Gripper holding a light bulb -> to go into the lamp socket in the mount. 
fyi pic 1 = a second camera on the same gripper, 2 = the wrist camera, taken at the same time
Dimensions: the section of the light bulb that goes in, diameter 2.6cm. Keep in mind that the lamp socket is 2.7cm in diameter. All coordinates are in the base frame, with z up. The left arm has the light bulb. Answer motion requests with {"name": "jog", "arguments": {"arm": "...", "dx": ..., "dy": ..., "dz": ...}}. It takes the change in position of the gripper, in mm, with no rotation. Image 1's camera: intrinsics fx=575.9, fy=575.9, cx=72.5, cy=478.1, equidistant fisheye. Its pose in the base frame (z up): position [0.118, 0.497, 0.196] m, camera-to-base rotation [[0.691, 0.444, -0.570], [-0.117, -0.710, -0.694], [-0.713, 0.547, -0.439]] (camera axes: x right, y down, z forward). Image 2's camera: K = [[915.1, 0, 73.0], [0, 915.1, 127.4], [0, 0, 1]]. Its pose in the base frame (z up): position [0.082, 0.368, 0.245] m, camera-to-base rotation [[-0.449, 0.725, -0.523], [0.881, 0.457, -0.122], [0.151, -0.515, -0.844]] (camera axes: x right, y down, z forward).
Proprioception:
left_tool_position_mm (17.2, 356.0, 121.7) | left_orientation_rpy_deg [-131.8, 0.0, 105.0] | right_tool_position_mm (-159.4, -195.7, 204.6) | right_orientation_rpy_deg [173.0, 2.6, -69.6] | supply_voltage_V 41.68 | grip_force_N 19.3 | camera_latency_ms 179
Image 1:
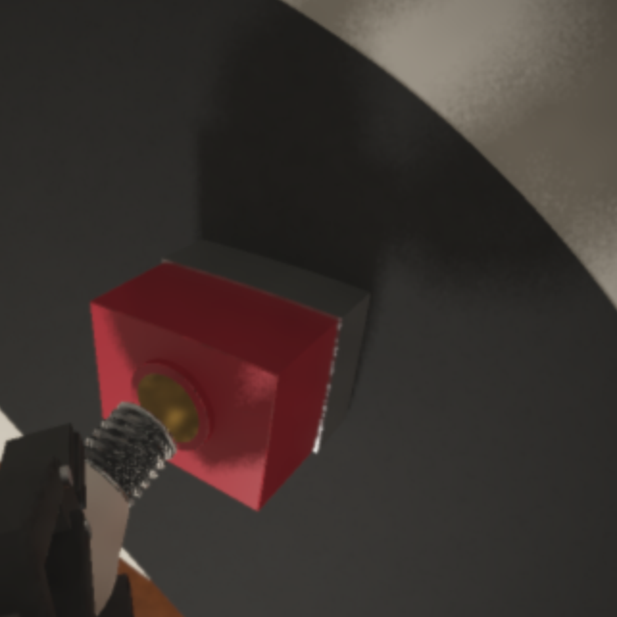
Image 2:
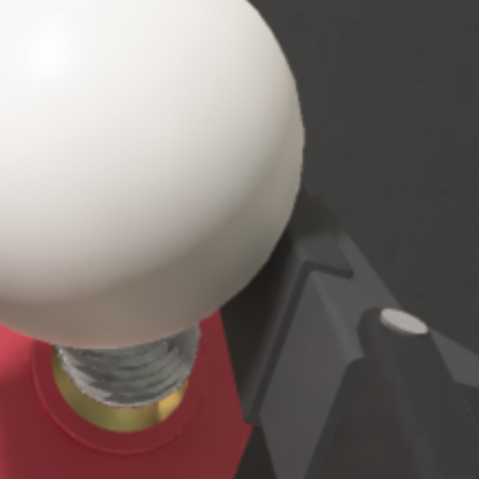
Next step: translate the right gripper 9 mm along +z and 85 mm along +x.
{"name": "jog", "arguments": {"arm": "right", "dx": 85.0, "dy": 0.0, "dz": 9.0}}
